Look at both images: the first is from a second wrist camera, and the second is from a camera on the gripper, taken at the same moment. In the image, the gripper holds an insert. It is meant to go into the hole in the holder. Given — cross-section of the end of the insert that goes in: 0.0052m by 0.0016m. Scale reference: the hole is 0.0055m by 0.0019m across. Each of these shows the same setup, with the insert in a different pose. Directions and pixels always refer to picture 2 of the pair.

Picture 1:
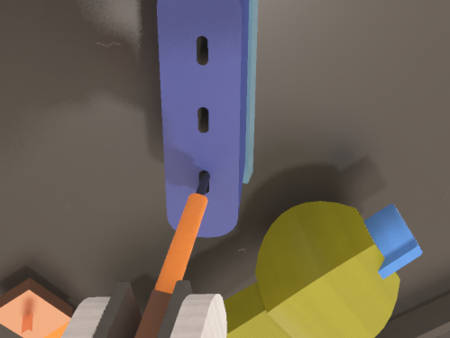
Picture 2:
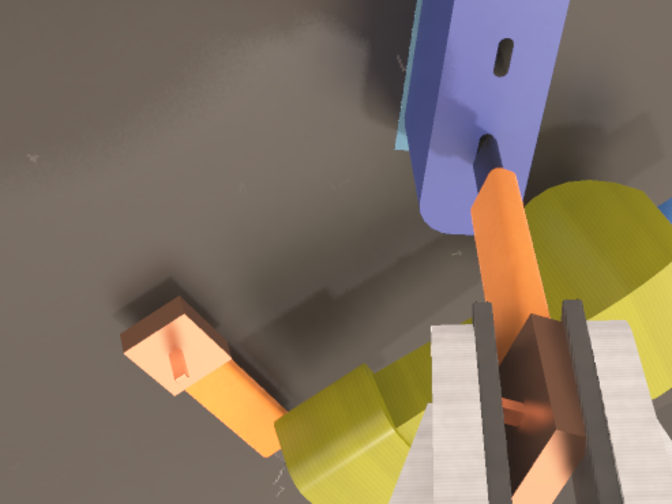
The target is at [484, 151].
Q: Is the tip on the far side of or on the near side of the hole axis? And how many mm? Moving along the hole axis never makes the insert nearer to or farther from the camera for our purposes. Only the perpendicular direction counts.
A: 0.0 mm
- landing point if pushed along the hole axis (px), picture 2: [484, 151]

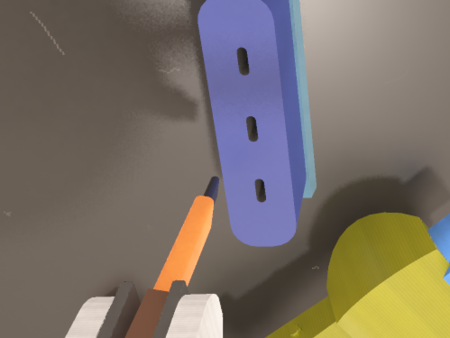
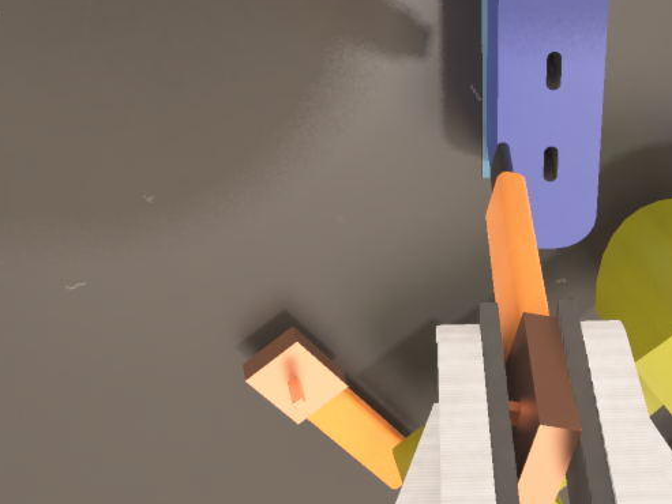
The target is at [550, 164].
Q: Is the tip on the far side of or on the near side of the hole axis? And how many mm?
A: 5.8 mm to the near side
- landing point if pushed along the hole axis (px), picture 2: [495, 136]

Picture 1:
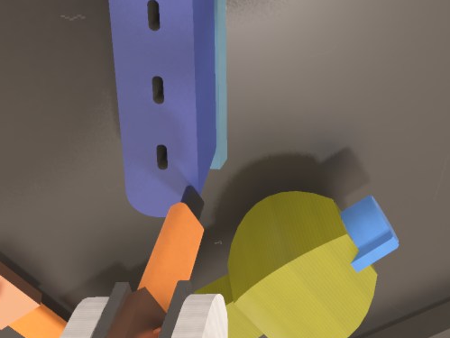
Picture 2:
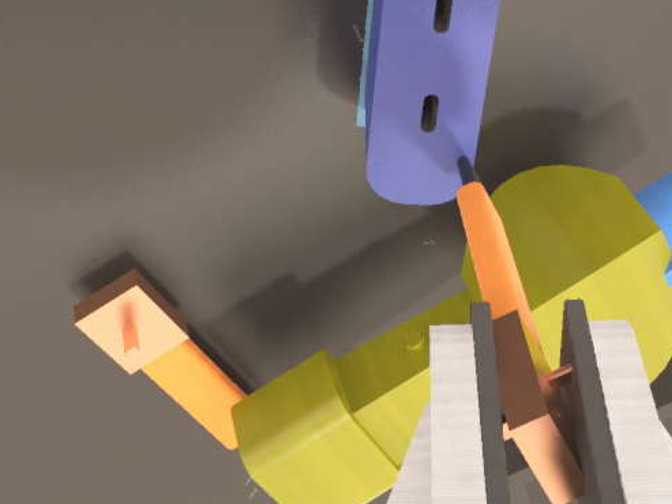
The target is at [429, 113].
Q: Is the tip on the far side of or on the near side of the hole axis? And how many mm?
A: 9.2 mm to the far side
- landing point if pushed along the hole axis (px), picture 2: [468, 170]
